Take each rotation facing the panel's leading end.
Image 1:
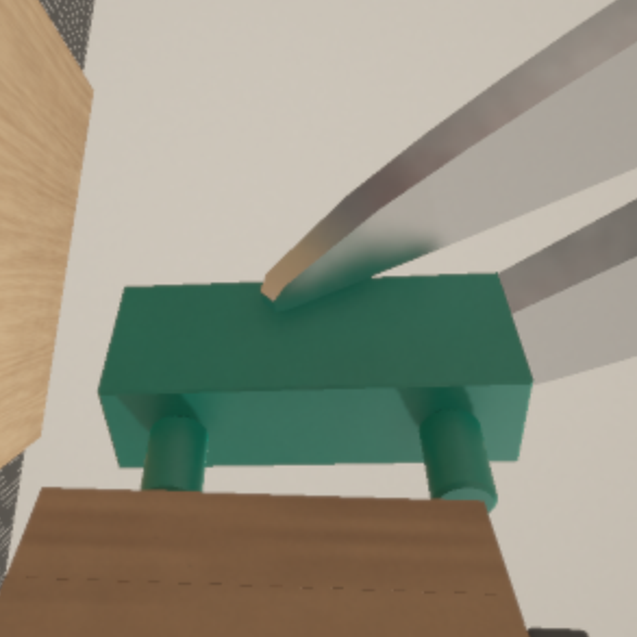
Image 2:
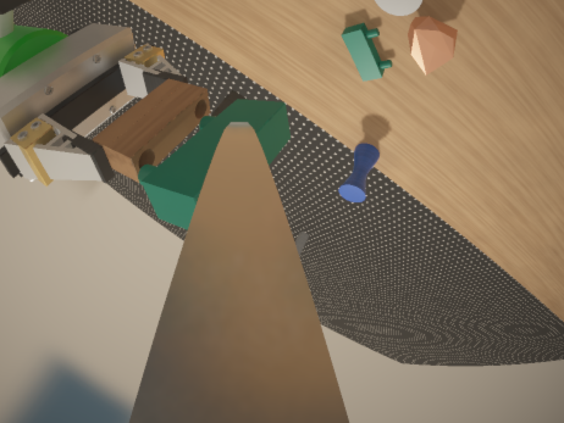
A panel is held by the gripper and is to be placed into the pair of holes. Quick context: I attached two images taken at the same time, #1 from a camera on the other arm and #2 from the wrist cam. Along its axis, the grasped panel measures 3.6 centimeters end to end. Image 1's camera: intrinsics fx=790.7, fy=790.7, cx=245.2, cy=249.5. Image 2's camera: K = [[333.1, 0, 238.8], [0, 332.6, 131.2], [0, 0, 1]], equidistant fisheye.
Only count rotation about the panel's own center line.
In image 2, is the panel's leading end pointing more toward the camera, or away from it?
Away
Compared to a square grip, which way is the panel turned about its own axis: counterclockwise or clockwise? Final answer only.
Clockwise
